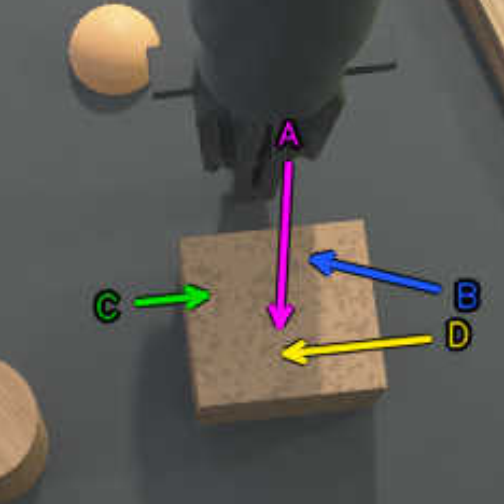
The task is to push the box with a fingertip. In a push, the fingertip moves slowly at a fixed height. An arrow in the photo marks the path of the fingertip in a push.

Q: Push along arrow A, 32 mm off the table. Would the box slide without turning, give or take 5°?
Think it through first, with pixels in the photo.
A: The push goes from [288, 164] to [279, 324].
In the photo, it goes mostly down.
The center of mass is at [278, 324]. Projected to the push's height, it's at [280, 316].
The push's line passes through the center of mass.
Pushing down, through the center of mass, slides it with almost no turn.
Answer: Yes
